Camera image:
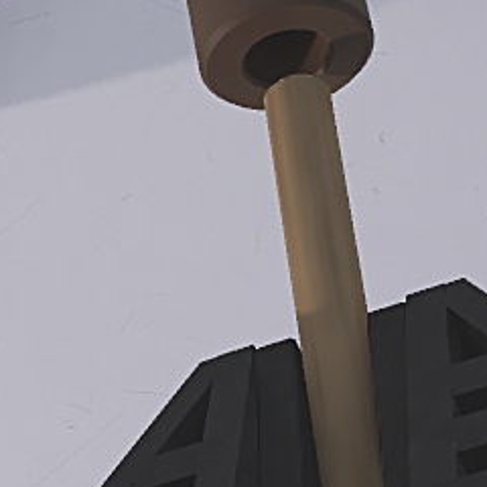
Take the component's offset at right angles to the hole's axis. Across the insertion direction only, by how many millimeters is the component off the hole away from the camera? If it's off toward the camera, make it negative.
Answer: +0.8 mm
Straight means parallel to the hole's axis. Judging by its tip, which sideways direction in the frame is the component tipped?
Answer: Right
